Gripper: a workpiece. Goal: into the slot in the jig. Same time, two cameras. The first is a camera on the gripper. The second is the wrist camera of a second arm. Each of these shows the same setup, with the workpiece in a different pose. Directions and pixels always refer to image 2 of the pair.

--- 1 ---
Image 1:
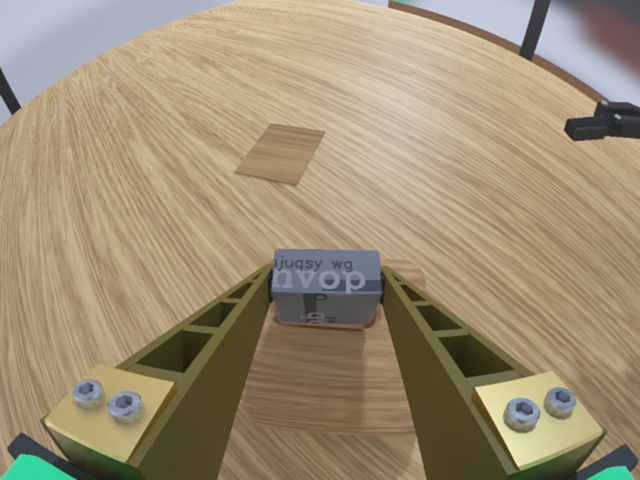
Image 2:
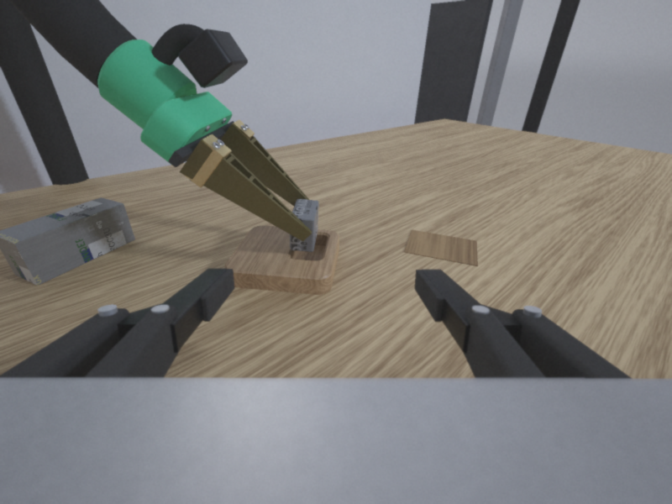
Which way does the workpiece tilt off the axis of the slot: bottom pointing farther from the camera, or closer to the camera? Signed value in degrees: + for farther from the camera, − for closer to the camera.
+0.9
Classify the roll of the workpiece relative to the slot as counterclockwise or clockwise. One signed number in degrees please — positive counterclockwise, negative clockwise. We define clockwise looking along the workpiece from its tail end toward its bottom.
+3.4
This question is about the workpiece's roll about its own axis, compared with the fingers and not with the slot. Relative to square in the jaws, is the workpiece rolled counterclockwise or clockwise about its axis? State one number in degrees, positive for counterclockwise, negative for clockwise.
0.0
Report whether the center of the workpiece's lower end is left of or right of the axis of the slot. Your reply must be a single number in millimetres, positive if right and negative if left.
-5
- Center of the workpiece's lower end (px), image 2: (304, 239)
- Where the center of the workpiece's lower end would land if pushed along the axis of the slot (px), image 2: (304, 244)

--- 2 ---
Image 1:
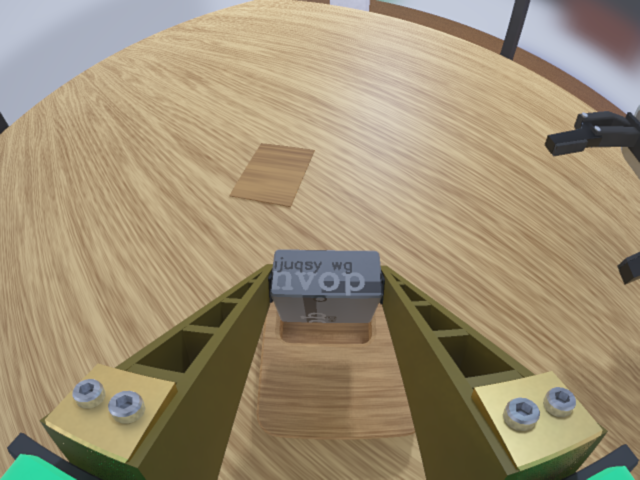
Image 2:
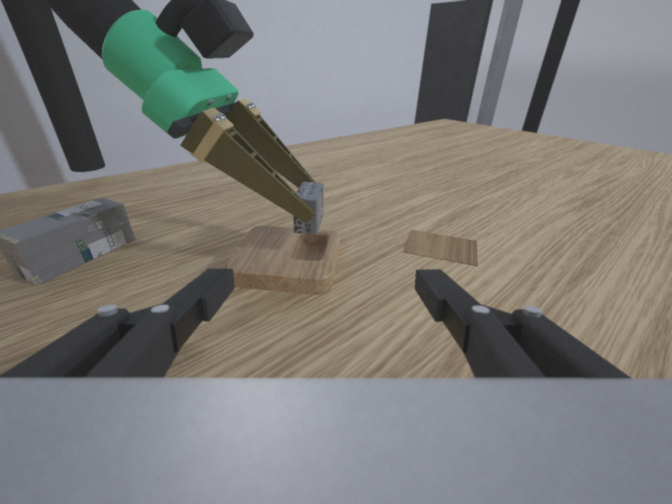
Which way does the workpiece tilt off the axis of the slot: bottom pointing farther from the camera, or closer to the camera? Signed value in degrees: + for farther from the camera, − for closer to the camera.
0.0
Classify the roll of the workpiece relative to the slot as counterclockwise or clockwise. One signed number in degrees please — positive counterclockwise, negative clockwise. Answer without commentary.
0.0
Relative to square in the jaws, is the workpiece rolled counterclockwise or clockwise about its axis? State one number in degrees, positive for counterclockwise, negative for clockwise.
0.0
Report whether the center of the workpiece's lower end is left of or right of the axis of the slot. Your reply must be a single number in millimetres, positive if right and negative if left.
0
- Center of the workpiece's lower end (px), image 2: (309, 223)
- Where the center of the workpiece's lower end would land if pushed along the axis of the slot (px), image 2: (310, 244)

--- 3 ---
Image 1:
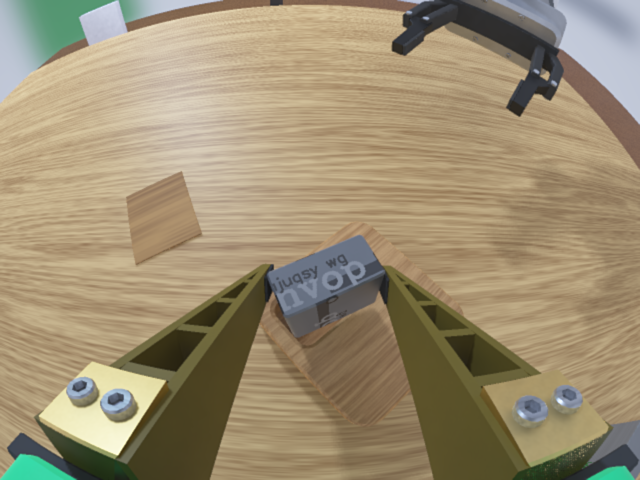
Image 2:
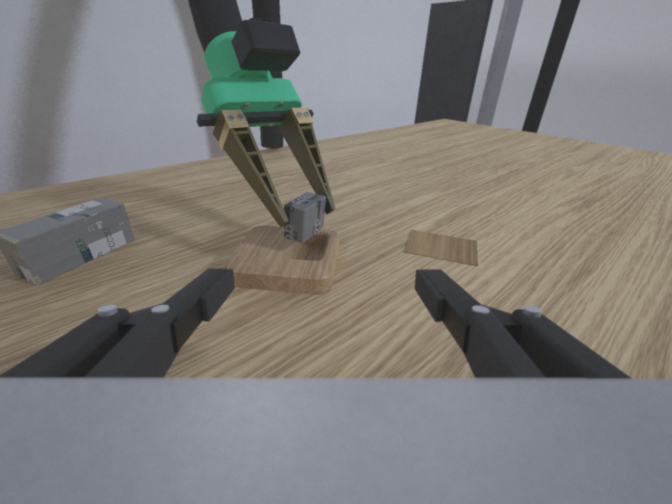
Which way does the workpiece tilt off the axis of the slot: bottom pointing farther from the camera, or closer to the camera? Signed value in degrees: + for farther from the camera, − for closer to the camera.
-1.5
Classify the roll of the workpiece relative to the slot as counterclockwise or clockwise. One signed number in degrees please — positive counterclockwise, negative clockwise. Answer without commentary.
-17.6
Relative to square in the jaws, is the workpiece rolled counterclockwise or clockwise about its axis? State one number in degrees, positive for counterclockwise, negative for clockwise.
+26.0
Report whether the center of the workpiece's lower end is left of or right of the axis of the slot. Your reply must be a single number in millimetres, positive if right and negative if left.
-5
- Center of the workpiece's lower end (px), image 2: (304, 232)
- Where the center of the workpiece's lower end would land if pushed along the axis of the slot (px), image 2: (304, 242)

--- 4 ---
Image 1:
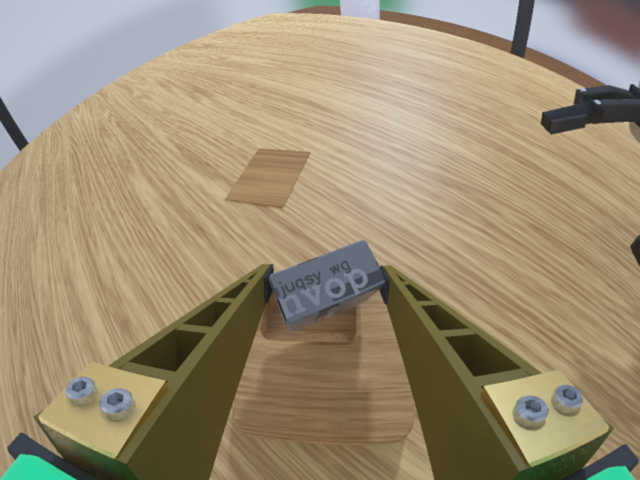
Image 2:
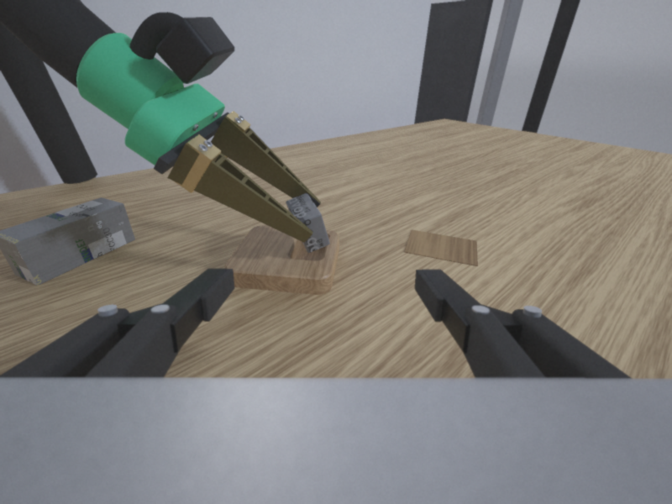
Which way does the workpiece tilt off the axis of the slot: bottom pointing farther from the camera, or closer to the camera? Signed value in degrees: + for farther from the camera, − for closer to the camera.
+8.4
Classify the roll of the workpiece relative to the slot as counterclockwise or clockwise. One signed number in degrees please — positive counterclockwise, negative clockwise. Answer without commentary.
+26.2
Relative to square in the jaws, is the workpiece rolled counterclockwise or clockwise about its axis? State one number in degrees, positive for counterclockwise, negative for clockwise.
+24.6
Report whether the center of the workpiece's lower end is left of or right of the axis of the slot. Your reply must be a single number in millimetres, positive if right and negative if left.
+2
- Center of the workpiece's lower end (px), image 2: (312, 236)
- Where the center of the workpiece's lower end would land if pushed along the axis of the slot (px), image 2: (312, 249)

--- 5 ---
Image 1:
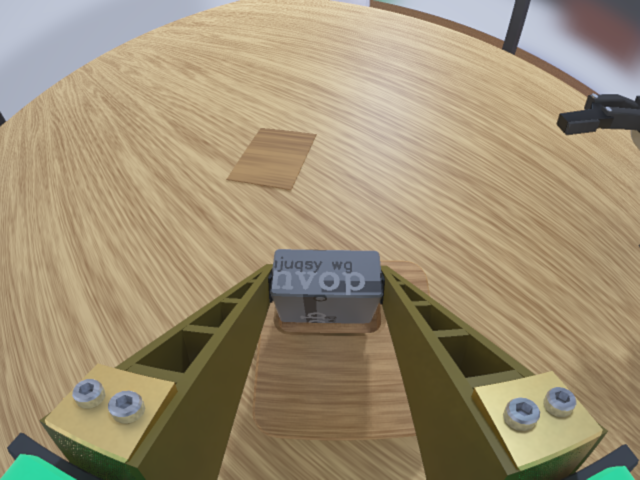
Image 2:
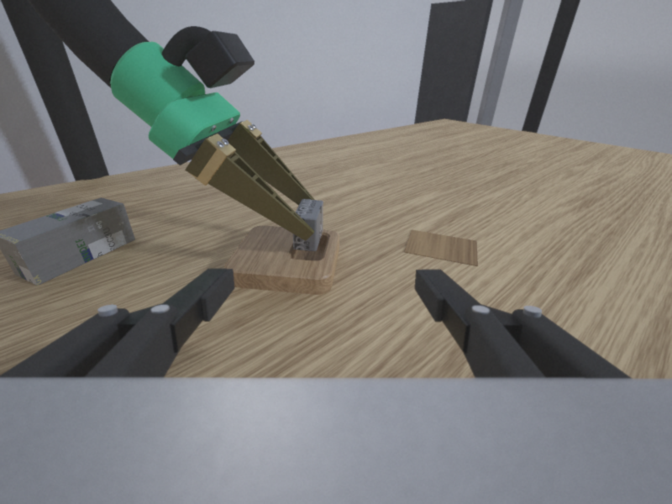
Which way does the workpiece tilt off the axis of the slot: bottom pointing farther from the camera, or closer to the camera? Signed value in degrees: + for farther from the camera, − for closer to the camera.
+0.3
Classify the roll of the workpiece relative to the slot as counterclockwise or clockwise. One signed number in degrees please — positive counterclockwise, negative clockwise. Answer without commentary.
0.0
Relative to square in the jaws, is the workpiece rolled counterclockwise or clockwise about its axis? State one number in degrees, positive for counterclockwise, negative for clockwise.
0.0
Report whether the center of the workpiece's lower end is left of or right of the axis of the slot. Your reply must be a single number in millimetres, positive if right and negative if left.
-1
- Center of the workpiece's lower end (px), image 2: (308, 239)
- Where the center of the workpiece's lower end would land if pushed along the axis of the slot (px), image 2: (308, 243)

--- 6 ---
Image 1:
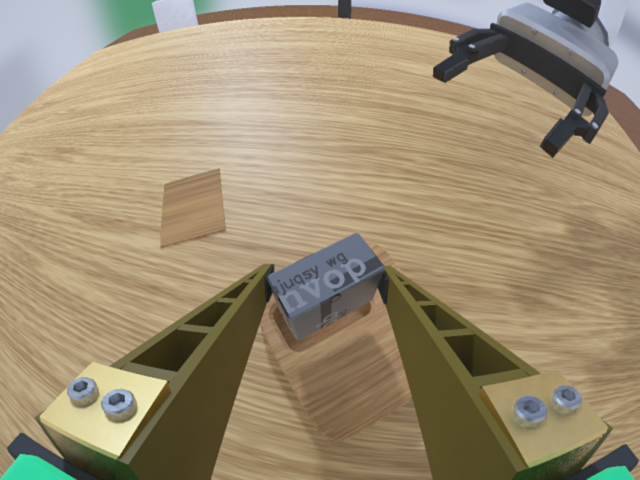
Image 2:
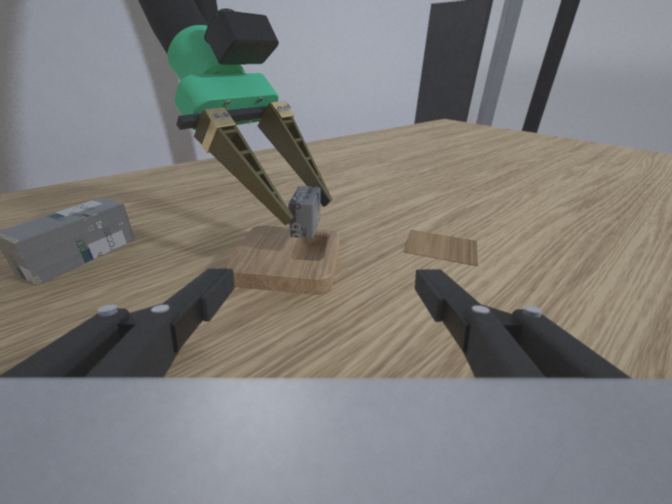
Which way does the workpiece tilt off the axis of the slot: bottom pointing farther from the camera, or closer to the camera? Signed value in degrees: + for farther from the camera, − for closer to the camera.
0.0
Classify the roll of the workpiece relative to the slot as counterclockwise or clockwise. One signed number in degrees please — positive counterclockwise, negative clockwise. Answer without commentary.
0.0
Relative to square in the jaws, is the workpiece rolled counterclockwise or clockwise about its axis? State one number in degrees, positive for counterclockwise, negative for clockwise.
+31.2
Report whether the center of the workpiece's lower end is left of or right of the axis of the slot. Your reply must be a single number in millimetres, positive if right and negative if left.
-3
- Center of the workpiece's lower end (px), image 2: (305, 227)
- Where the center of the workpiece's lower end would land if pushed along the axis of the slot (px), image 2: (306, 244)
